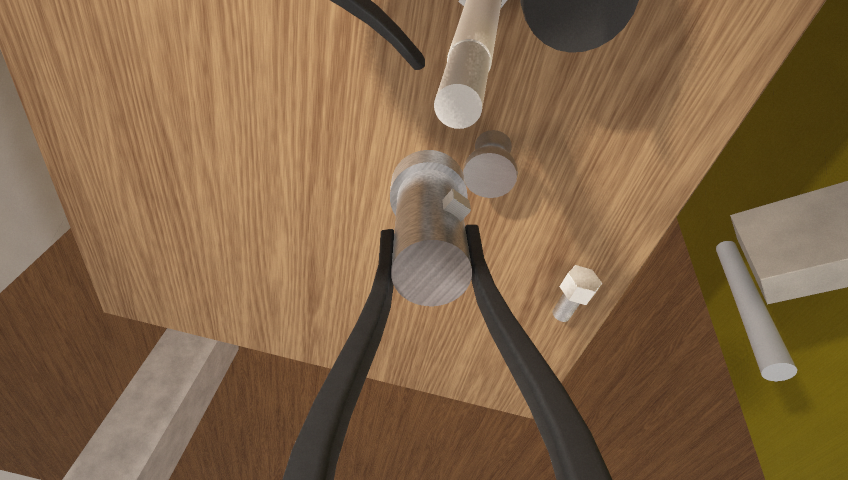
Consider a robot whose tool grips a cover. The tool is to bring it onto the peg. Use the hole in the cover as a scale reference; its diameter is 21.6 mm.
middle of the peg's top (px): [457, 106]
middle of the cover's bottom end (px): [428, 184]
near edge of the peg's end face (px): [463, 84]
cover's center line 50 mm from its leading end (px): [430, 250]
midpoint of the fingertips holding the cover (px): [429, 234]
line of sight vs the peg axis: 27°
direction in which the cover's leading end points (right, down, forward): [-0.02, -0.51, 0.86]
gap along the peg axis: 25.4 mm
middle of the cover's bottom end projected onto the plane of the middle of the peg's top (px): [437, 151]
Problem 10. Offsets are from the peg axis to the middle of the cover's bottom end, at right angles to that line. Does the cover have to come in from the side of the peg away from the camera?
Yes
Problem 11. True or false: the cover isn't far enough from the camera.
False
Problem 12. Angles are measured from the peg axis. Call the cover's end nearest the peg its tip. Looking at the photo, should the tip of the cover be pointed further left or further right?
It should be pointed further right.
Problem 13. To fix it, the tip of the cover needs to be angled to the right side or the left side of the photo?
It needs to be angled to the right side.
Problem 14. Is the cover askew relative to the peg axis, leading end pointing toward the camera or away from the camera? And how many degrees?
away, 12°
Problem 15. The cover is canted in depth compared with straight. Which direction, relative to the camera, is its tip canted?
Away from the camera
